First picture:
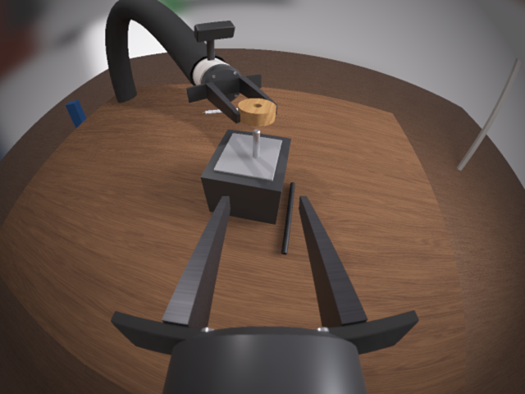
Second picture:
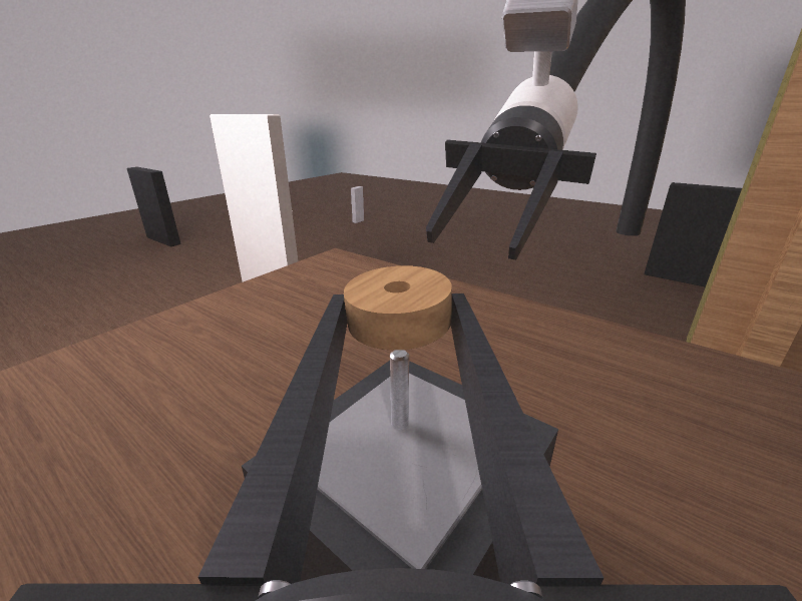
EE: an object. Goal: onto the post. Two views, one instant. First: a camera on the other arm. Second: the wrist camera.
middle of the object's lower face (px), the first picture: [256, 117]
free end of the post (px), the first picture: [256, 130]
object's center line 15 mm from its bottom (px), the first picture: [257, 106]
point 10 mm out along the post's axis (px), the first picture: [256, 123]
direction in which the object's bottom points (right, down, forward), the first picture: [-0.08, 0.66, 0.75]
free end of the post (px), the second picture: [399, 353]
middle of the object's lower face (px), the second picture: [399, 320]
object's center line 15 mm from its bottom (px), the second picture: [397, 288]
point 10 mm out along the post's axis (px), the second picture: [399, 333]
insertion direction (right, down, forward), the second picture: [0.01, 0.90, 0.44]
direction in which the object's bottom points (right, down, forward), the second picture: [0.06, 0.89, 0.45]
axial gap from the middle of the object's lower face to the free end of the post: 17.5 mm
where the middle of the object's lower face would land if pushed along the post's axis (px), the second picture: [399, 355]
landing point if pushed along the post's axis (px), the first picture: [256, 129]
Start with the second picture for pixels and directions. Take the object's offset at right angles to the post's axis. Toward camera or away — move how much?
1.8 mm away from the camera.
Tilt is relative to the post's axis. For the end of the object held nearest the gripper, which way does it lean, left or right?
left
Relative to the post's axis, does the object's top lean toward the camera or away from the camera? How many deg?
toward, 1°
